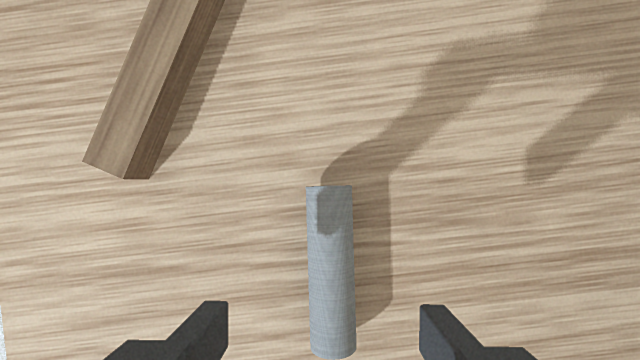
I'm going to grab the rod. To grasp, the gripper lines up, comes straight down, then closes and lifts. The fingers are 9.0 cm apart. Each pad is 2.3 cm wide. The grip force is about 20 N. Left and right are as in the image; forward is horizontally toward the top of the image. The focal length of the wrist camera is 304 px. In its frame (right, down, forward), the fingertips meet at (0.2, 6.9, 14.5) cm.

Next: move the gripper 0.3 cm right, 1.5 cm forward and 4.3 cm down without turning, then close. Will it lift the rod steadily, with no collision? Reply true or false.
false

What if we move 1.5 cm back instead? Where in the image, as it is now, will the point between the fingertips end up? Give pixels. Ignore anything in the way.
(323, 356)

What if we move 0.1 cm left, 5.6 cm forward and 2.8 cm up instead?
(319, 215)

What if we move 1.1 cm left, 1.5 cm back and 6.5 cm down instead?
(307, 302)

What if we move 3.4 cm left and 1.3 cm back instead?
(252, 351)

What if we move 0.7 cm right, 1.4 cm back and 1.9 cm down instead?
(337, 334)

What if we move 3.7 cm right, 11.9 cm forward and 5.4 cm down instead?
(379, 104)

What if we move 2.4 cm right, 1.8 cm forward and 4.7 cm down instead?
(361, 261)
